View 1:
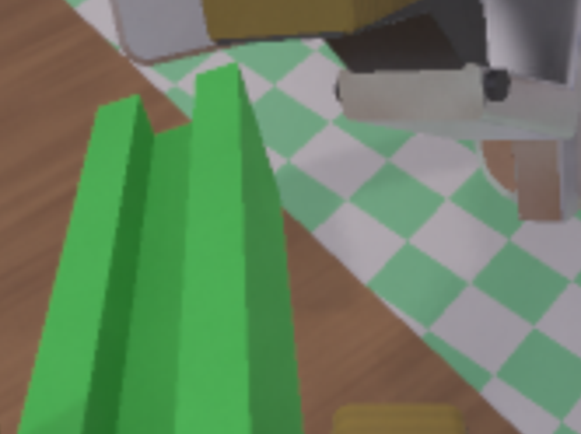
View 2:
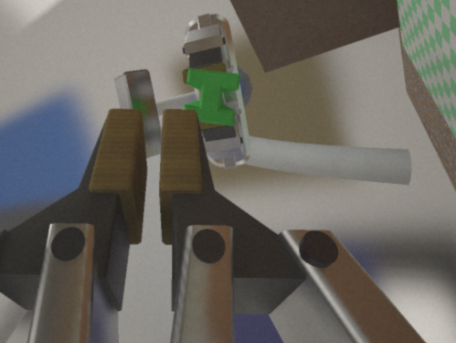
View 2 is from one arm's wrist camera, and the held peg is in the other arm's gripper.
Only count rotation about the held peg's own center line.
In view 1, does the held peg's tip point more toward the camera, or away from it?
Away

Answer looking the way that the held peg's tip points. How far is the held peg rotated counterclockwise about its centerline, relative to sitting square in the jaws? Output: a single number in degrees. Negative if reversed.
+18
